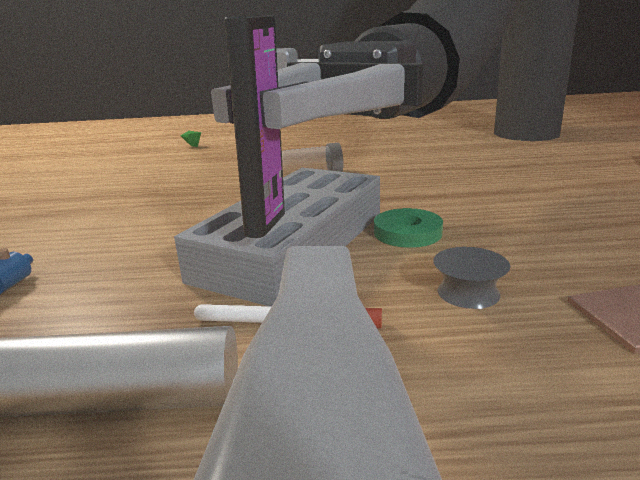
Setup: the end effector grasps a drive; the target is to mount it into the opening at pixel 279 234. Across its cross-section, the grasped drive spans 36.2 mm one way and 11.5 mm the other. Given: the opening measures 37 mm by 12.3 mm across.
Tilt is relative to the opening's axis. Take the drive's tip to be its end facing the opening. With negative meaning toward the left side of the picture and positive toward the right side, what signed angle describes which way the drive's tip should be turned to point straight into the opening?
+2°
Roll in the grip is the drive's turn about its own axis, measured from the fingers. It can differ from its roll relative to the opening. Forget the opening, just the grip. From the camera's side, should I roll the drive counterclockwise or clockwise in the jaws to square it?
clockwise
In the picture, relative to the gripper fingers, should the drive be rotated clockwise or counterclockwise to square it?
It should be rotated clockwise.
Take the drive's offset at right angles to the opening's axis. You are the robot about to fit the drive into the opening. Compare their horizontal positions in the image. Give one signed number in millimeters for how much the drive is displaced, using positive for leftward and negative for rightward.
+7 mm
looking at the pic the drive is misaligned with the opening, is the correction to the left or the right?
to the right
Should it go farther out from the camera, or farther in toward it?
Farther out from the camera, 11 mm.
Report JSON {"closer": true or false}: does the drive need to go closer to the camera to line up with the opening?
{"closer": false}
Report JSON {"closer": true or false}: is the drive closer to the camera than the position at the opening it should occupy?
{"closer": true}
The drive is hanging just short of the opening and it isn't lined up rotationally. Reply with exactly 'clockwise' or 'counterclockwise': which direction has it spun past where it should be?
counterclockwise
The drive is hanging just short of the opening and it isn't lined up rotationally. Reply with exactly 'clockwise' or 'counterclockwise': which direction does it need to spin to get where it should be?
clockwise
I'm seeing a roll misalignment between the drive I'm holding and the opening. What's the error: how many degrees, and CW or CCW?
13° CCW
